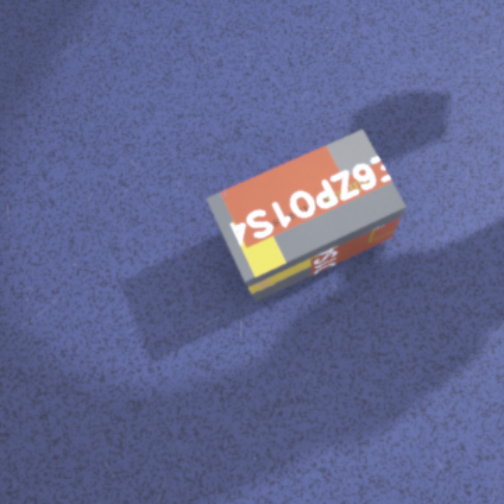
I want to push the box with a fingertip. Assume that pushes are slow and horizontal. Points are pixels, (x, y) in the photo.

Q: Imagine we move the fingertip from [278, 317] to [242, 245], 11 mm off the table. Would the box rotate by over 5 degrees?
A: Yes
